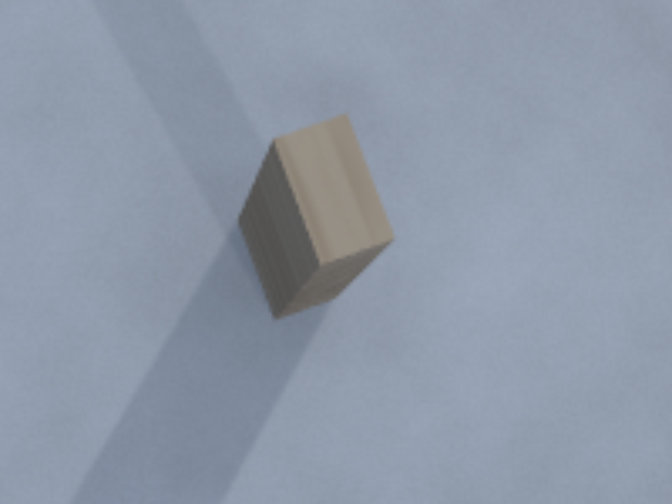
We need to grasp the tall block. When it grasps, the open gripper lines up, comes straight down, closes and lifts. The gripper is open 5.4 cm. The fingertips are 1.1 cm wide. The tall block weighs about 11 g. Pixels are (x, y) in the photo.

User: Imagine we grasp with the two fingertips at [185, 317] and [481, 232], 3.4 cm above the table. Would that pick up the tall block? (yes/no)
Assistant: yes
